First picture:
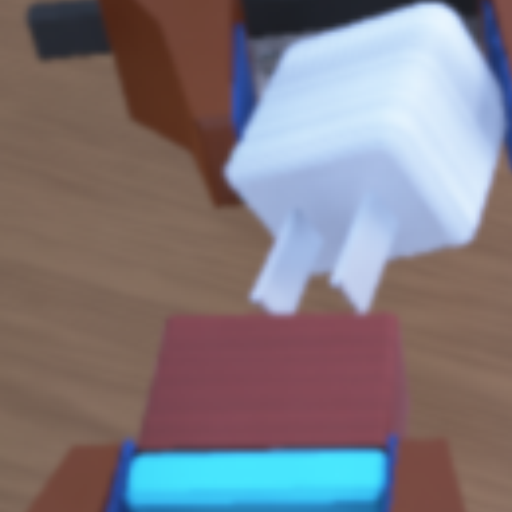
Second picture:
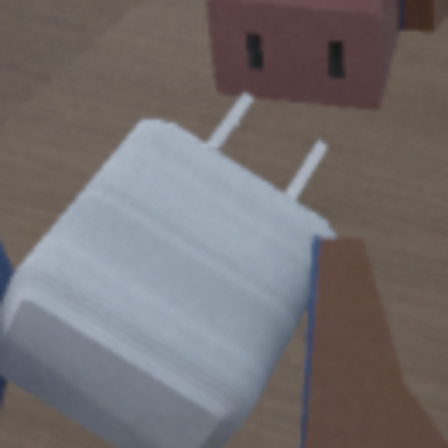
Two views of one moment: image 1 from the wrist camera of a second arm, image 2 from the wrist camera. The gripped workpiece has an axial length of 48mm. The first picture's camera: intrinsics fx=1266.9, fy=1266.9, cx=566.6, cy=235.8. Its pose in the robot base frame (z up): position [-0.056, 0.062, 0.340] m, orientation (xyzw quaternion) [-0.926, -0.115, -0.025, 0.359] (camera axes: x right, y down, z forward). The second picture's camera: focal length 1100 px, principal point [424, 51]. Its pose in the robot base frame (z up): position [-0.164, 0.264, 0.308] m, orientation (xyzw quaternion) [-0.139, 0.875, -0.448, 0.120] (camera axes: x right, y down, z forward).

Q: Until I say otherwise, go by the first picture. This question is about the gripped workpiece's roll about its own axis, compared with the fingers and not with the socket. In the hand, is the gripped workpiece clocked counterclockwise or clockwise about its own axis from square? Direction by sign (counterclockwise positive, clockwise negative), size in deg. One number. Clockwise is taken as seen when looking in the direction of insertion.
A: -26

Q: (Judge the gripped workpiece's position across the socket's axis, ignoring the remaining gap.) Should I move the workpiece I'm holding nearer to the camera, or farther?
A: I should move it nearer.

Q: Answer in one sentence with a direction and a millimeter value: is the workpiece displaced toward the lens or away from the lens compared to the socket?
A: It is displaced 4.3 mm away from the lens.

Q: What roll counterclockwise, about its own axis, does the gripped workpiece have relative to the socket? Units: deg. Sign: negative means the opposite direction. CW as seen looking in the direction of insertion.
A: -26

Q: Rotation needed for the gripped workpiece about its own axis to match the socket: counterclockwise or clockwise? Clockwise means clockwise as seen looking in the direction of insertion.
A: counterclockwise

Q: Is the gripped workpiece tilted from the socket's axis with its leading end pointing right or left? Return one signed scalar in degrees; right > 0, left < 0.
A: -11

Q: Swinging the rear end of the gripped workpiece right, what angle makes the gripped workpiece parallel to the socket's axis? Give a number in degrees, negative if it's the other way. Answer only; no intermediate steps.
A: -11
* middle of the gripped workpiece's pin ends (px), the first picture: [307, 307]
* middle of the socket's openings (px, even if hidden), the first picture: [292, 363]
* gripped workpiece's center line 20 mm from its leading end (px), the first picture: [351, 199]
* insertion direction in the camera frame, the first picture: [0.03, 0.73, -0.68]
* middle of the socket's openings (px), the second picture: [295, 56]
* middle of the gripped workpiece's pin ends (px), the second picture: [279, 130]
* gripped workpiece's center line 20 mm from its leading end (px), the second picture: [215, 225]
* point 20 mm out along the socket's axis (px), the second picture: [263, 143]
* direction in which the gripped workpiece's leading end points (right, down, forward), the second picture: [0.32, -0.57, 0.75]
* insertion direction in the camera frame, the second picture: [0.13, -0.60, 0.79]
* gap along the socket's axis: 0.0123 m
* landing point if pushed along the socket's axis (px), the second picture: [297, 78]
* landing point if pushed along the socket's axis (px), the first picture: [296, 385]

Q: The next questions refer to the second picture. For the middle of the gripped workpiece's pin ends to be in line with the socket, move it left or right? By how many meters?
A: 0.0015 m left

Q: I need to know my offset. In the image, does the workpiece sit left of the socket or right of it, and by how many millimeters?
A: Right of it, 1.5 mm
